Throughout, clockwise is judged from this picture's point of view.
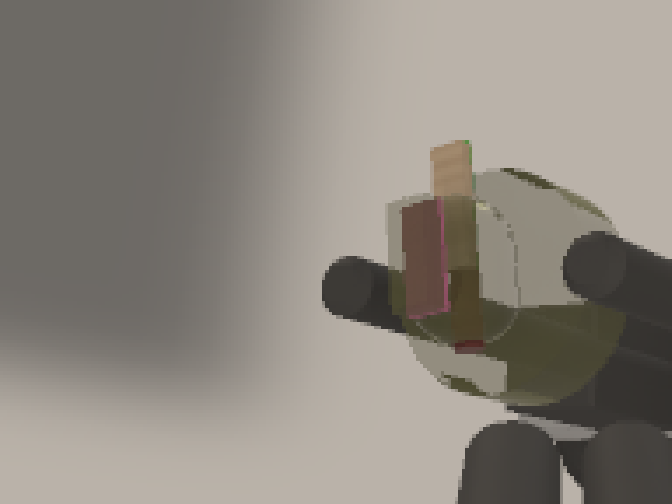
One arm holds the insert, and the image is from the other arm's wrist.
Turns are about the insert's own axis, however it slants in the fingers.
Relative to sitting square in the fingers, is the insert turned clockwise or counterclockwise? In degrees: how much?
counterclockwise, 8.3°
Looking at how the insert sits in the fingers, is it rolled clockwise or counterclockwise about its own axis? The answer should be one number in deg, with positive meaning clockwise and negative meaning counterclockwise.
-8.3
